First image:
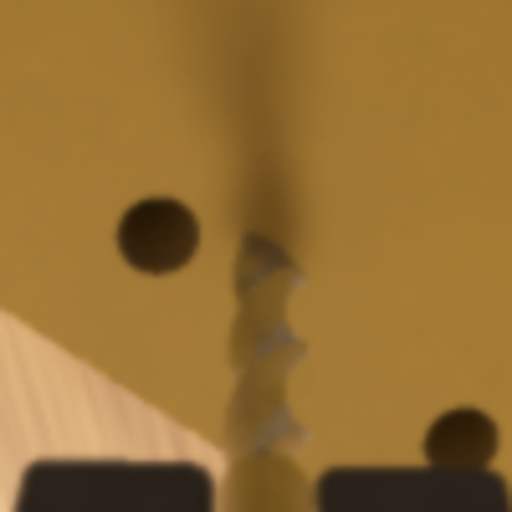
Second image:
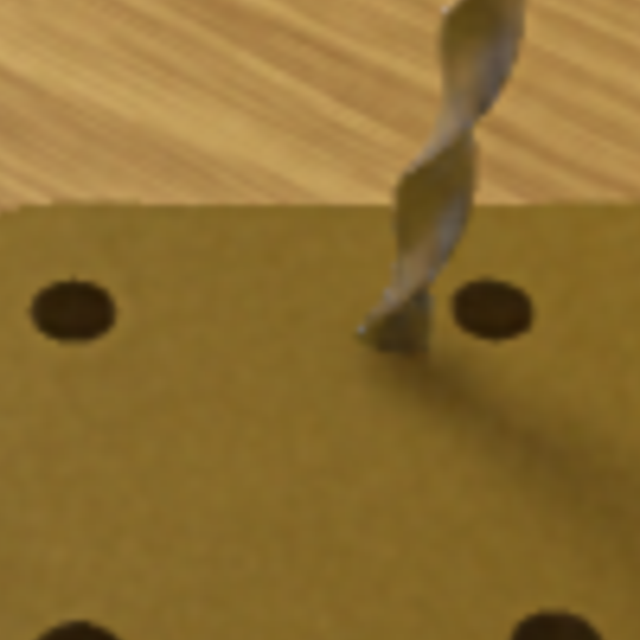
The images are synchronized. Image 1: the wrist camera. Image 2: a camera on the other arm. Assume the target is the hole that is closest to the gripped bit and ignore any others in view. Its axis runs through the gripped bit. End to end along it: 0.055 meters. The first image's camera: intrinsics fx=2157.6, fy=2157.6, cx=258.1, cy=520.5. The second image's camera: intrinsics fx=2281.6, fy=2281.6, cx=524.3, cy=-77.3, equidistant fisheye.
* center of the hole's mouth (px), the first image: (158, 235)
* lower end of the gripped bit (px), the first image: (270, 259)
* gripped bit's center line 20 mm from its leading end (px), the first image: (267, 399)
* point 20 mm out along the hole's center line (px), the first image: (195, 379)
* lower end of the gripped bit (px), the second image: (391, 341)
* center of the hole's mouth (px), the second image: (492, 309)
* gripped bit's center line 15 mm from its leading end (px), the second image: (452, 131)
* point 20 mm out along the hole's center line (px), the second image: (540, 43)
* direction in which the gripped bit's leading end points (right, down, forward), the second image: [-0.24, 0.83, 0.49]
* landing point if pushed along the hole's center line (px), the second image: (391, 346)
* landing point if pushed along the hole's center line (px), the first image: (269, 256)
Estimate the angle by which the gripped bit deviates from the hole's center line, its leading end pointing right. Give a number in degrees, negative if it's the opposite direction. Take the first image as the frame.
8
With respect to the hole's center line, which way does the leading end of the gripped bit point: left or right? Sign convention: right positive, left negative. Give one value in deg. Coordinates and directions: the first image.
8
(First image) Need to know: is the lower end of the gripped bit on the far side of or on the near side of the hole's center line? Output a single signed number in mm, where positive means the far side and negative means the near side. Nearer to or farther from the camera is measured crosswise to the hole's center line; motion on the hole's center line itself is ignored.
3
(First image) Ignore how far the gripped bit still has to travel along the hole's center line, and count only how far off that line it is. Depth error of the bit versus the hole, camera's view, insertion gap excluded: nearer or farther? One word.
farther
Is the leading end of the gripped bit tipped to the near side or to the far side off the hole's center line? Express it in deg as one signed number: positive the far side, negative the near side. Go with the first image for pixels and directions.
3
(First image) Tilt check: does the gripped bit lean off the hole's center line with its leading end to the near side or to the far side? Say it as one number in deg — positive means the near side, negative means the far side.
-3
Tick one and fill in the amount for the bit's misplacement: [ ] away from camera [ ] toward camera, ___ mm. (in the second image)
Toward camera, 4 mm
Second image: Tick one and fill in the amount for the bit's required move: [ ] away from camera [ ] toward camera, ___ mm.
Away from camera, 4 mm
